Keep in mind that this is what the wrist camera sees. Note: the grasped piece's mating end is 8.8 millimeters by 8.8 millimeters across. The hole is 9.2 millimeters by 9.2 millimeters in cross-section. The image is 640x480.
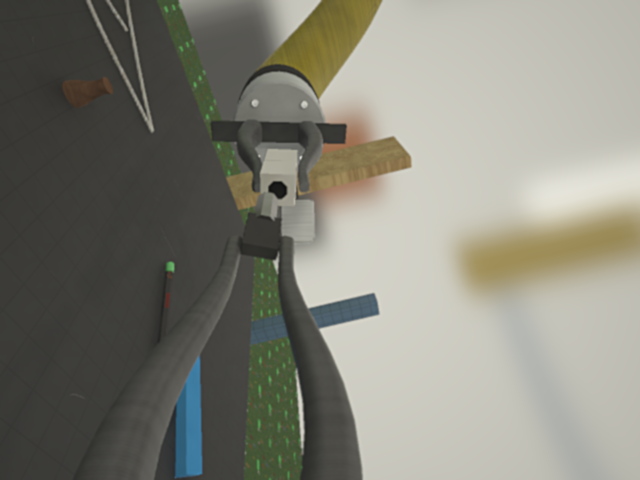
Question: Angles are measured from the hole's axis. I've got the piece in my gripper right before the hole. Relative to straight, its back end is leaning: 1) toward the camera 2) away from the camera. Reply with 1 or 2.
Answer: 2

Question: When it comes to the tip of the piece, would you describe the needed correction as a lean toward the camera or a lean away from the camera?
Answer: Away

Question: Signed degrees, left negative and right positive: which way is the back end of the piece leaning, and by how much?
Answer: +2°

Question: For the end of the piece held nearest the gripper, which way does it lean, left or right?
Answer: right

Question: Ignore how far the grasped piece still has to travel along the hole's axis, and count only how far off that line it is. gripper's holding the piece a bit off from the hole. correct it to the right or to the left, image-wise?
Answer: to the right

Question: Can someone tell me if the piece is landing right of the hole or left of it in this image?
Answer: It's landing left of it.
